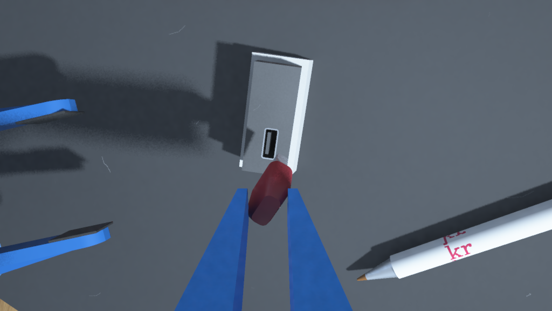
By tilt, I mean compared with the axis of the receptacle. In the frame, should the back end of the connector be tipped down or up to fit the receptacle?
up

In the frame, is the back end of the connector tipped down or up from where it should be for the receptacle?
down

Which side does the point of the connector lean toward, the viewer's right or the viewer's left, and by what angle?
The viewer's right, 1.5°

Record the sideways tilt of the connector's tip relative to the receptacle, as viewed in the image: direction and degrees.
Right, 1.5°

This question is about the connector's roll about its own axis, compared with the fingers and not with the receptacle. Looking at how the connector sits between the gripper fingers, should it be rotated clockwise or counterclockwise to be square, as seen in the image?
Counterclockwise

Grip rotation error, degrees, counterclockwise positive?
-29.9°

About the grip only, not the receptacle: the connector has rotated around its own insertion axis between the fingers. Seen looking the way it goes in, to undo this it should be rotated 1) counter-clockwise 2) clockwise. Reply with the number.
1

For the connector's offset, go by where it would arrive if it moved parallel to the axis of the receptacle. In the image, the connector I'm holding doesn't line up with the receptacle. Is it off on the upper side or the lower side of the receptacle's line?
lower

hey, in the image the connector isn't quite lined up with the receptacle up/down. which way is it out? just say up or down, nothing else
down

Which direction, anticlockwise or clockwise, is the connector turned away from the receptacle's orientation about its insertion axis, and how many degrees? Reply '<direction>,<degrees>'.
clockwise,23.0

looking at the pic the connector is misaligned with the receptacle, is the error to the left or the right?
to the right
